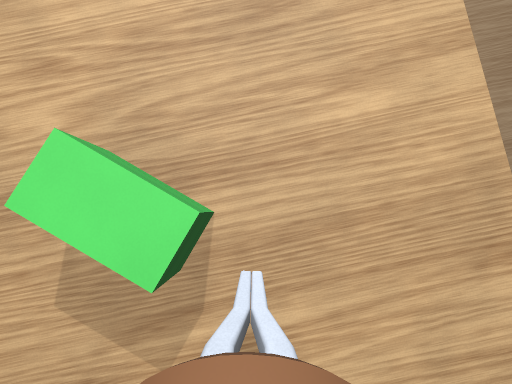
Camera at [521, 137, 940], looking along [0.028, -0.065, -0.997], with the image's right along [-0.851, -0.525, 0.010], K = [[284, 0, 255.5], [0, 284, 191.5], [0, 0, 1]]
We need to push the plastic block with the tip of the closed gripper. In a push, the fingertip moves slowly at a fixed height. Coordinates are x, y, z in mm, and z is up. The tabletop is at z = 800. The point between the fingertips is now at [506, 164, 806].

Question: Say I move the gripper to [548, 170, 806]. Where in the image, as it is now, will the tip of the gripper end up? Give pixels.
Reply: [167, 242]

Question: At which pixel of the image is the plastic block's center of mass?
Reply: [126, 209]

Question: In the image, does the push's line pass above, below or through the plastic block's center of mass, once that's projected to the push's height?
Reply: Below it

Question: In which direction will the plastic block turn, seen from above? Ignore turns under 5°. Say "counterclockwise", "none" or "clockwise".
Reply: clockwise
